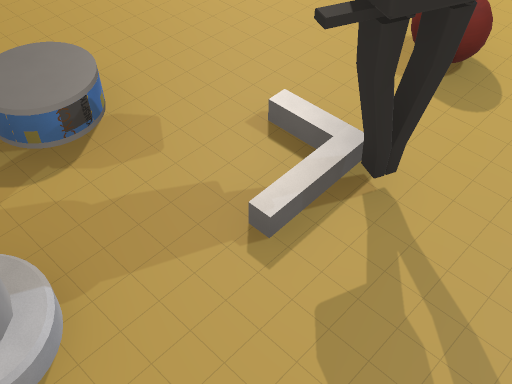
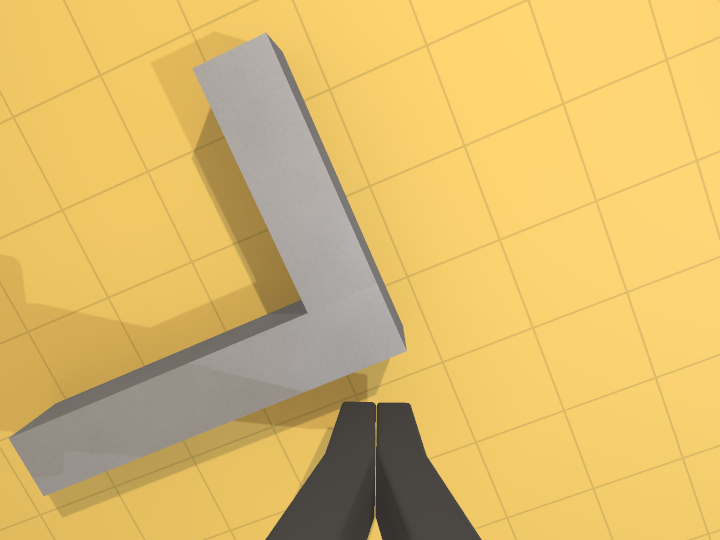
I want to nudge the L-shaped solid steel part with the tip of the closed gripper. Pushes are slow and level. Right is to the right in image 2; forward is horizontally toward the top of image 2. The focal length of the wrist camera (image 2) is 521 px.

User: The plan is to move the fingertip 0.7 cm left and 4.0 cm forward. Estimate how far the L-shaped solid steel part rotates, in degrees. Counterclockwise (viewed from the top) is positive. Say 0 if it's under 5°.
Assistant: 25

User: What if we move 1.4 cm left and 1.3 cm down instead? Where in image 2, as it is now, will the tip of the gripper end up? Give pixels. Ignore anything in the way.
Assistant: [328, 408]

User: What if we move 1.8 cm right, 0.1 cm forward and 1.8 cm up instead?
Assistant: [458, 470]
